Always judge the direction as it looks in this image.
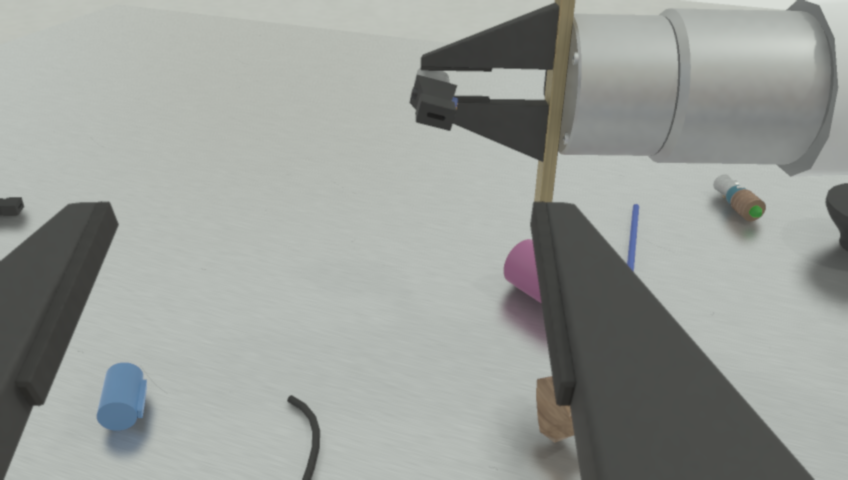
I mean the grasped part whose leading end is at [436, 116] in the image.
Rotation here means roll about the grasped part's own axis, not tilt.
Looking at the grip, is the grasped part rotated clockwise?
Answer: Yes
